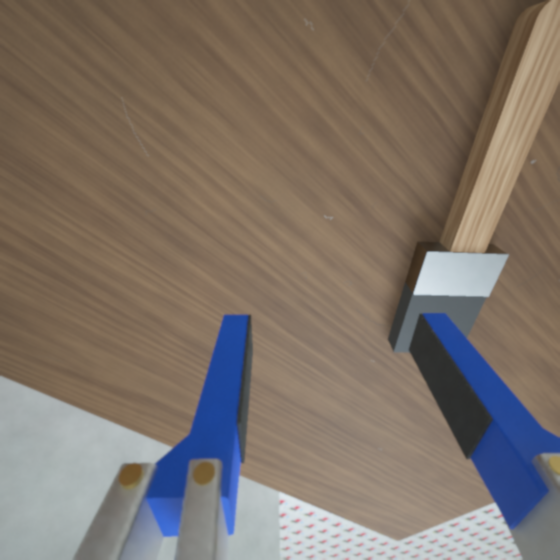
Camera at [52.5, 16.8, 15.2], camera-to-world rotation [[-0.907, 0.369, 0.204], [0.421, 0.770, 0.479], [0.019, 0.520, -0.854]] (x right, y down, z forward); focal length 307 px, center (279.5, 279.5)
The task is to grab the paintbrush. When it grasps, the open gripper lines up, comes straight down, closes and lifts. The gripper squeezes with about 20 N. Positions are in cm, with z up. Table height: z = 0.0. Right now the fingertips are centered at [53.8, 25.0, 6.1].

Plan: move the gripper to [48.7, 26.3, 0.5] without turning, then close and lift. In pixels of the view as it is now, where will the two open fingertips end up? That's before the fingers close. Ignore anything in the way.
[355, 247] and [472, 246]

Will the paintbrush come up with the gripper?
No.

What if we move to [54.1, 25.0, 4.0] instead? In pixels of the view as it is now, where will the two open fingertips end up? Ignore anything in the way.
[250, 302] and [389, 301]

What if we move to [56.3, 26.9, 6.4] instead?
[220, 387] and [368, 386]
